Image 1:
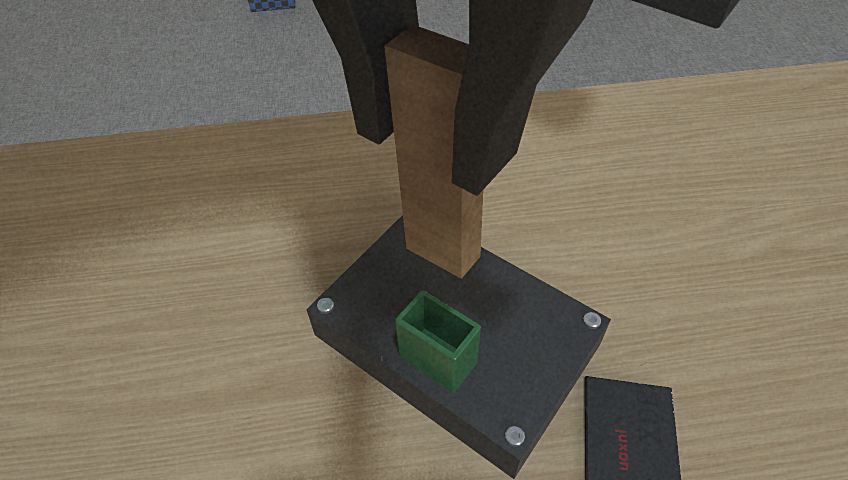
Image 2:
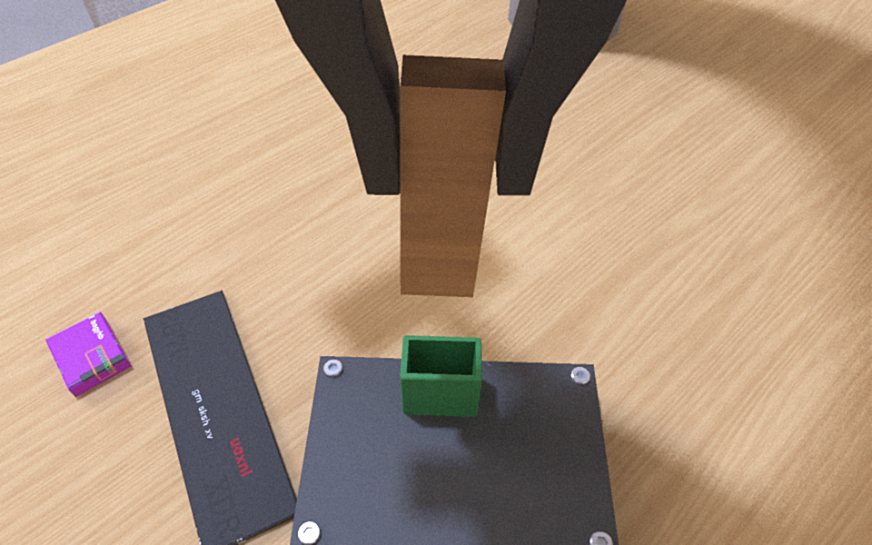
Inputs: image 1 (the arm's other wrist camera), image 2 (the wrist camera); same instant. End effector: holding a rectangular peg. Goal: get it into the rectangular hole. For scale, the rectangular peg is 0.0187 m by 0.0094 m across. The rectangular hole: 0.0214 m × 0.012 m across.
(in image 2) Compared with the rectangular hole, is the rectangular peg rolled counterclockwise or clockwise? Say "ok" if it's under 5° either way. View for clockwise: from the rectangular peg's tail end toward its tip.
ok

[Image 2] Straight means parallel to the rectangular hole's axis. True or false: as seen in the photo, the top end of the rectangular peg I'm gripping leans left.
False

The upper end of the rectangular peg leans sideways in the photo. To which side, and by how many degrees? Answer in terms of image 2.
Right, 2.0°

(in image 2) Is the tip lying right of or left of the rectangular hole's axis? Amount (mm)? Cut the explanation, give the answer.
Left, 1.9 mm

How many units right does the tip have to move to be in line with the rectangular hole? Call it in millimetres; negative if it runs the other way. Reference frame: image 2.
1.9
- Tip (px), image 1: [443, 252]
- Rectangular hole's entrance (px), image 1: [437, 322]
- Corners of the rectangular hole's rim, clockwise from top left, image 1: [423, 294], [474, 326], [453, 353], [401, 319]
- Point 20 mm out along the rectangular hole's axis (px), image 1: [437, 289]
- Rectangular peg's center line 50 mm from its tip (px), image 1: [438, 106]
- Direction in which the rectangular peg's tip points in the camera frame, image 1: [0.05, 0.65, 0.76]
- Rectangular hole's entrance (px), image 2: [441, 357]
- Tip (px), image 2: [437, 281]
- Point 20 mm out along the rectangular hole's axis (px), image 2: [442, 321]
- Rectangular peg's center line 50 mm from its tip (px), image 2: [448, 132]
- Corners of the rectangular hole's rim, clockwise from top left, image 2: [408, 339], [475, 341], [476, 375], [406, 373]
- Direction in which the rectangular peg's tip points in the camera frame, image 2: [-0.04, 0.60, 0.80]
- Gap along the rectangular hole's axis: 39.8 mm
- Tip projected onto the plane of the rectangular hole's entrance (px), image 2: [435, 357]
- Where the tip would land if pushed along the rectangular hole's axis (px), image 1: [442, 325]

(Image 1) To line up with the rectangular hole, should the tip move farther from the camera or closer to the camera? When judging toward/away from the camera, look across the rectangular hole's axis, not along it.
Farther
